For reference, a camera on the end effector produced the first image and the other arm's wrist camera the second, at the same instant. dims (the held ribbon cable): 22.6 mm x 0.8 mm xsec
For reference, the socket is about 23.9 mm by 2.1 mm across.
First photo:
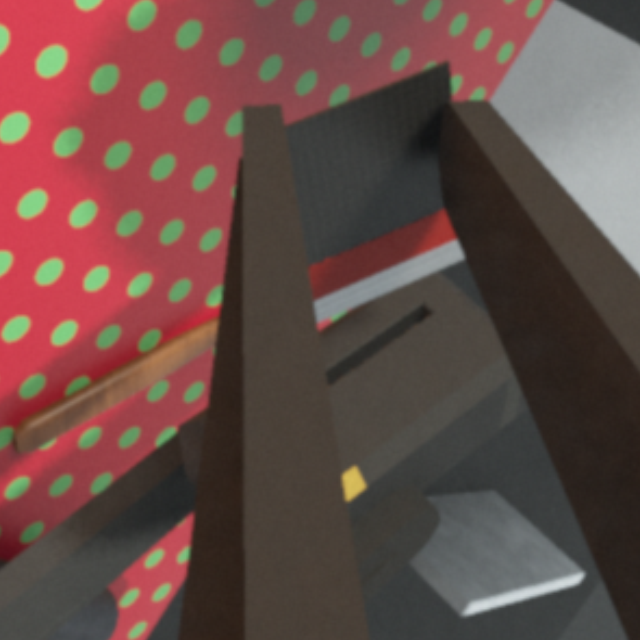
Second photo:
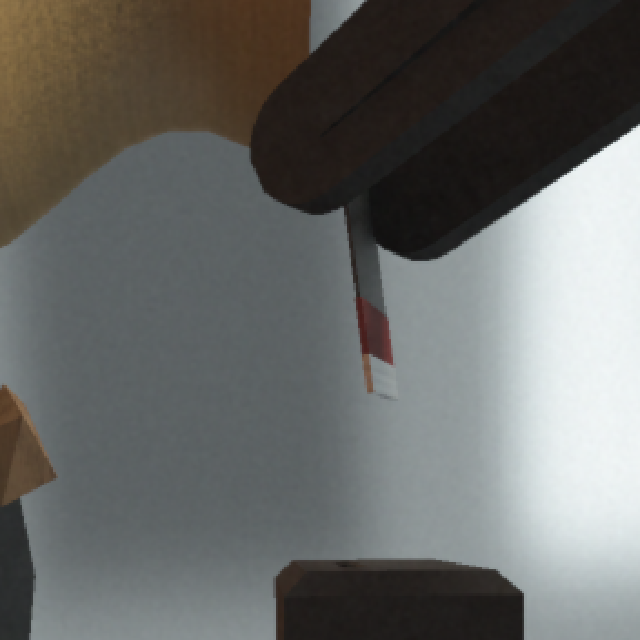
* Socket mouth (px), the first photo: (364, 351)
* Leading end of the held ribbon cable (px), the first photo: (385, 290)
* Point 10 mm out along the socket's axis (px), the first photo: (365, 308)
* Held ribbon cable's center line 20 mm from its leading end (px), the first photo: (369, 176)
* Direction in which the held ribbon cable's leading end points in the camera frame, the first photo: [0.18, 0.77, 0.61]
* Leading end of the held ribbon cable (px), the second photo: (383, 396)
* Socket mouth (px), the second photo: (346, 563)
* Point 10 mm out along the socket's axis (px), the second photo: (345, 477)
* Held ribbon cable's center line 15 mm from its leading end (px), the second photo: (366, 263)
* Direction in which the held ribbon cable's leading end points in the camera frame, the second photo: [0.15, 0.98, 0.11]
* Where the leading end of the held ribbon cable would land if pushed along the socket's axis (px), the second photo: (384, 563)
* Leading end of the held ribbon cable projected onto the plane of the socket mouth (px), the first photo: (381, 374)
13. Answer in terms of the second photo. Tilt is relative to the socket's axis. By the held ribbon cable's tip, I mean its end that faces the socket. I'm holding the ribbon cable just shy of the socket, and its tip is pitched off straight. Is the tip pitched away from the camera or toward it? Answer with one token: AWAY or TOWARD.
AWAY
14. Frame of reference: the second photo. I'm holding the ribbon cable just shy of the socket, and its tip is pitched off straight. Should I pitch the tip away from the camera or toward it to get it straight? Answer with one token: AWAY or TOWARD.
TOWARD
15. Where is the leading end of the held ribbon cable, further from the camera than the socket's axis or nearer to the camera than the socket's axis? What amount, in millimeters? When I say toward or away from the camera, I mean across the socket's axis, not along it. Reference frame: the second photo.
0 mm
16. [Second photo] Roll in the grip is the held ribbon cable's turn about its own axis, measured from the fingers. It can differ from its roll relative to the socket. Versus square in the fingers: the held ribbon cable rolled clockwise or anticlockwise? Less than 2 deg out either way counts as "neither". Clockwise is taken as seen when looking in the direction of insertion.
Anticlockwise
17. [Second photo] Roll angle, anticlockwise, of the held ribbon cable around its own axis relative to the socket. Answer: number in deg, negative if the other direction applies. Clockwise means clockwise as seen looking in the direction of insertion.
-14
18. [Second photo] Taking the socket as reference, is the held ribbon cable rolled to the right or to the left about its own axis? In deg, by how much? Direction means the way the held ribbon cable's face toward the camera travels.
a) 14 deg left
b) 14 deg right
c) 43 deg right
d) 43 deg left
a
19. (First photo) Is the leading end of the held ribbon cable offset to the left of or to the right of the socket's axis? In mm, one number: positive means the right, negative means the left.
2
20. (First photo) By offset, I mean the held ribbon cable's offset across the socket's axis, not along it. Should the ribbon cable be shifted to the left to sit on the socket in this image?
Yes
